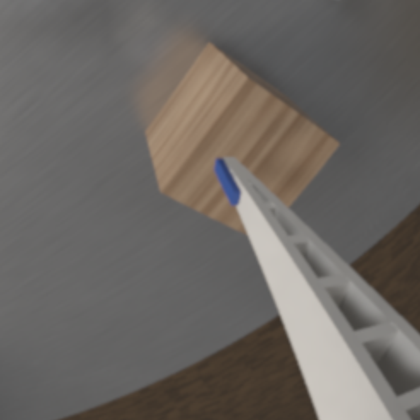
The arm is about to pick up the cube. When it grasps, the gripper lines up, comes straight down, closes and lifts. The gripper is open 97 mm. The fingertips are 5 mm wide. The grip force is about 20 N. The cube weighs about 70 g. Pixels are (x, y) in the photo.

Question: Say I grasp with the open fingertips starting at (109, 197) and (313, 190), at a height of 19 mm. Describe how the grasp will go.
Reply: It slips out as the fingers close.
